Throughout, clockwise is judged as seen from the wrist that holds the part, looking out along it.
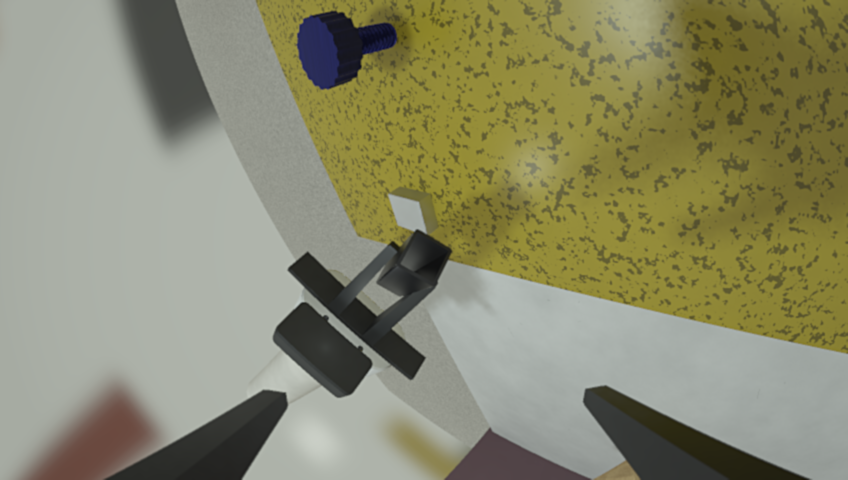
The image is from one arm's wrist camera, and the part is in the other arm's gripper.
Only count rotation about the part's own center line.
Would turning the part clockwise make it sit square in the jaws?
No
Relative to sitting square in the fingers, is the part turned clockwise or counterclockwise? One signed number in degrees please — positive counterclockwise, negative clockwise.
-13
